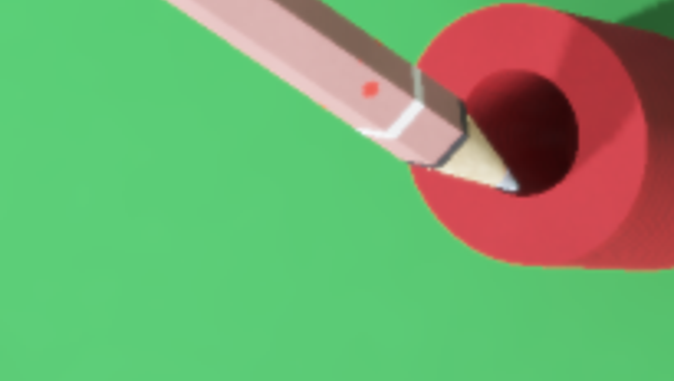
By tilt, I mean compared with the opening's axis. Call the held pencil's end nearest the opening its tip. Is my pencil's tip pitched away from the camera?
No.
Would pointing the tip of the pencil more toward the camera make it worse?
Yes
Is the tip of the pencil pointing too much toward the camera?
Yes
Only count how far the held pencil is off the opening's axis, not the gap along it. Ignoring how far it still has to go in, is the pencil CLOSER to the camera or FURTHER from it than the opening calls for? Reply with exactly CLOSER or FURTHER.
CLOSER
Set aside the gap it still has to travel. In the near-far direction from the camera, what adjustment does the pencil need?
Move it farther from the camera.
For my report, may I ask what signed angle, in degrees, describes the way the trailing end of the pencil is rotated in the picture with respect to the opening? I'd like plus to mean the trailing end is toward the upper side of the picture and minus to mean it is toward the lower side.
+22°
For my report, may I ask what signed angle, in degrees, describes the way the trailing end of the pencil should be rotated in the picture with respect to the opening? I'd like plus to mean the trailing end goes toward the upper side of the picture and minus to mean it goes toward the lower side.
-22°
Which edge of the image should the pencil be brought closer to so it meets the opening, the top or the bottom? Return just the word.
top
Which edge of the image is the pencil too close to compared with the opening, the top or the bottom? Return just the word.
bottom
